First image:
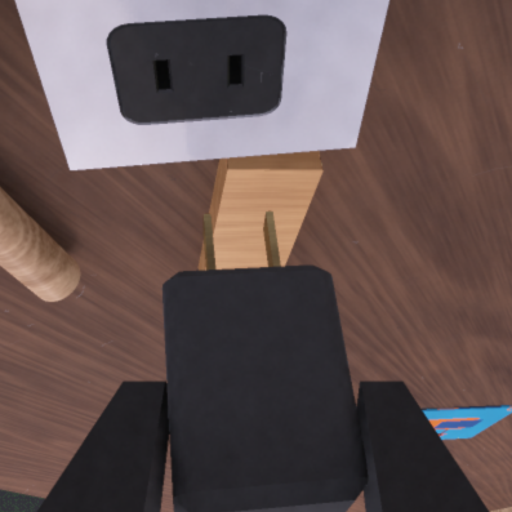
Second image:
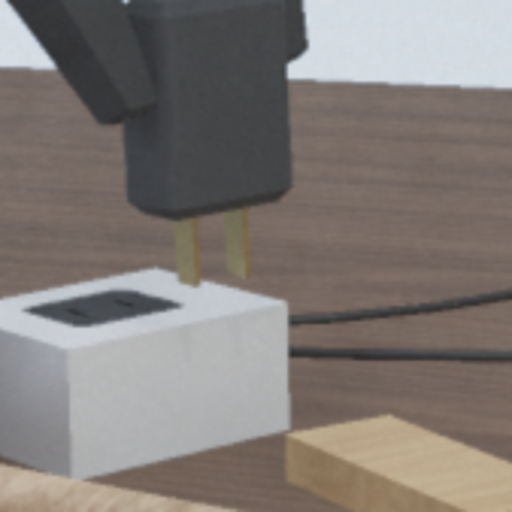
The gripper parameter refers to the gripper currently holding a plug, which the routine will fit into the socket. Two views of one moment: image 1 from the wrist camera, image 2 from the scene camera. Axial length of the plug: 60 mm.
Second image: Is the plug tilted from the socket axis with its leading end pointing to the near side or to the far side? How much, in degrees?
Near side, 0.4°

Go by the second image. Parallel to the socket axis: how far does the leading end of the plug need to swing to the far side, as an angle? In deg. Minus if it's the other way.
0.4

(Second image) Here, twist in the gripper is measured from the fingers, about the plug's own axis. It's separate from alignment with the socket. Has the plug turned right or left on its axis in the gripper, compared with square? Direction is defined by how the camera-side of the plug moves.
Left

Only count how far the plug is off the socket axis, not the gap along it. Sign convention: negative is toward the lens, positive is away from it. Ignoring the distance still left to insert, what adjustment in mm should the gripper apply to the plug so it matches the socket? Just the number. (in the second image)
21.0

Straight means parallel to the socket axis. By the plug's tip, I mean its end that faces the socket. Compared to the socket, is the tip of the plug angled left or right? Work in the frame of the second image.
Right.

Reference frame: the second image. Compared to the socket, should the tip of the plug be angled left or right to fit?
Left.

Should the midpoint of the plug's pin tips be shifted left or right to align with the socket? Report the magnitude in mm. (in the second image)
Left, 23.6 mm

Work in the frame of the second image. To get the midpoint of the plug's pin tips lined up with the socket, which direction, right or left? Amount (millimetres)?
Left, 23.6 mm
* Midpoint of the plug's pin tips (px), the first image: (237, 220)
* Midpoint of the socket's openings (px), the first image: (199, 74)
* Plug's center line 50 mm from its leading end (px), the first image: (264, 456)
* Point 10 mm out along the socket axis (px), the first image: (205, 117)
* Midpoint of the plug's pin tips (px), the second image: (214, 280)
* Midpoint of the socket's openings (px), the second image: (102, 307)
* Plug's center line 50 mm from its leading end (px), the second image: (202, 40)
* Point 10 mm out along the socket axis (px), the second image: (101, 262)
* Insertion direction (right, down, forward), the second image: [0.05, 0.98, 0.20]
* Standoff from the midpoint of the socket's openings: 10.4 mm
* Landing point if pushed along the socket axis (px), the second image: (215, 329)
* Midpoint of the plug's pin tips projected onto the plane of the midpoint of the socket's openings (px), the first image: (231, 179)

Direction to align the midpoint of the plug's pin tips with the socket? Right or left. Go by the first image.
Left

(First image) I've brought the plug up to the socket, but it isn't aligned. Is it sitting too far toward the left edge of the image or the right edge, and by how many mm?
The right edge, 3.5 mm
